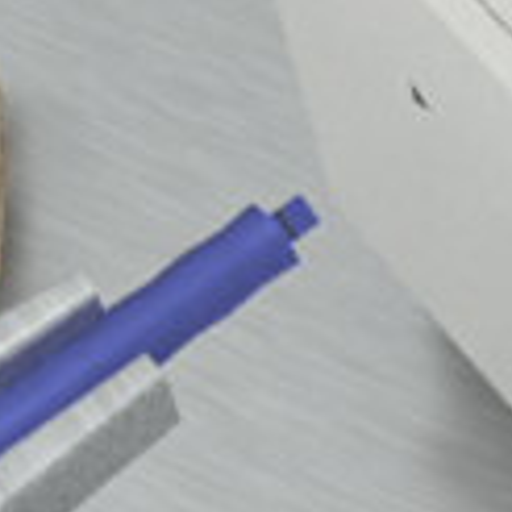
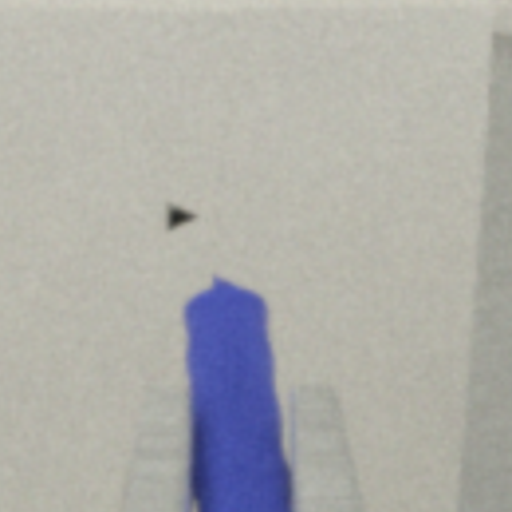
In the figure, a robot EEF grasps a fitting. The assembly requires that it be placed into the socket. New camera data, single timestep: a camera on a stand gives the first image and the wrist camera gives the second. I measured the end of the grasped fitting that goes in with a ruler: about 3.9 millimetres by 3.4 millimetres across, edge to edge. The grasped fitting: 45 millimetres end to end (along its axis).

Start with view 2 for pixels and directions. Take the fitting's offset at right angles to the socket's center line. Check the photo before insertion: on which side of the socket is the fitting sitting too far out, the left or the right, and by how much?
The right, 5.3 mm
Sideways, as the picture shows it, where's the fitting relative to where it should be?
Too far right
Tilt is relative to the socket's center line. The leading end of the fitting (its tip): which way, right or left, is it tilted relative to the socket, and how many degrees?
Left, 3.1°
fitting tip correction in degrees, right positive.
3.1
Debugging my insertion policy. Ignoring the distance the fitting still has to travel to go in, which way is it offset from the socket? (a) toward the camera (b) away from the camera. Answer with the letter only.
a
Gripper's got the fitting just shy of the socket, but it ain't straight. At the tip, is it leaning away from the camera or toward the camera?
Away
